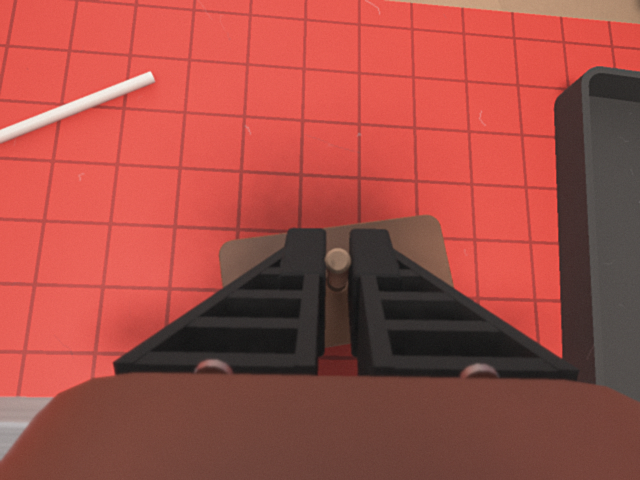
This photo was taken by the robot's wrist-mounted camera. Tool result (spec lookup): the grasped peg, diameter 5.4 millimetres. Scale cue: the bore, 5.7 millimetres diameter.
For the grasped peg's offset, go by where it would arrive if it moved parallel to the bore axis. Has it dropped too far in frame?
No
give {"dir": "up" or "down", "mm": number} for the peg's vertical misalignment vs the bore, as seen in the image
{"dir": "up", "mm": 1}
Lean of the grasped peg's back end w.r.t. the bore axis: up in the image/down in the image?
down
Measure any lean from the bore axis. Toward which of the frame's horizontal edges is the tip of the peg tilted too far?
Toward the top edge
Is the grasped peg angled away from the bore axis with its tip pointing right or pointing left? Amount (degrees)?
right, 8 degrees
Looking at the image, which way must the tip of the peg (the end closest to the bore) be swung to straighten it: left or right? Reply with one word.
left
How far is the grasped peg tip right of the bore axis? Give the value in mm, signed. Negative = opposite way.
0
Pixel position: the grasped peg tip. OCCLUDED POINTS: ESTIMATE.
(338, 278)
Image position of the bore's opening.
(337, 281)
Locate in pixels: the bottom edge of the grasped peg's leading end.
(338, 285)
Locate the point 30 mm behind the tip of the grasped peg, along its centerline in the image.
(337, 264)
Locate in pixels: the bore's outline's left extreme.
(327, 281)
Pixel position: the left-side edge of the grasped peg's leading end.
(331, 278)
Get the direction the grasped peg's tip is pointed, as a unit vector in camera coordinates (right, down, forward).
[0.04, 0.18, 0.98]
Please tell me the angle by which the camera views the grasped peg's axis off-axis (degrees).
6 degrees
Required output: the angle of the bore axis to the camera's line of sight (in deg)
11 degrees
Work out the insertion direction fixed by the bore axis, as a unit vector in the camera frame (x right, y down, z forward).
[-0.11, 0.22, 0.97]
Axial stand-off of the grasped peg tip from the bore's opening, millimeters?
Can't tell exactly when looking along the axis: roughly 0 to 5 mm. A look from the side would settle it.
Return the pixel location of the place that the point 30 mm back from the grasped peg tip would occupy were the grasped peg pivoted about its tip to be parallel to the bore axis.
(357, 259)
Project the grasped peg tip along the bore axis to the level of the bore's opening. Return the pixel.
(337, 279)
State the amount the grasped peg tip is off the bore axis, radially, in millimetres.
1 mm
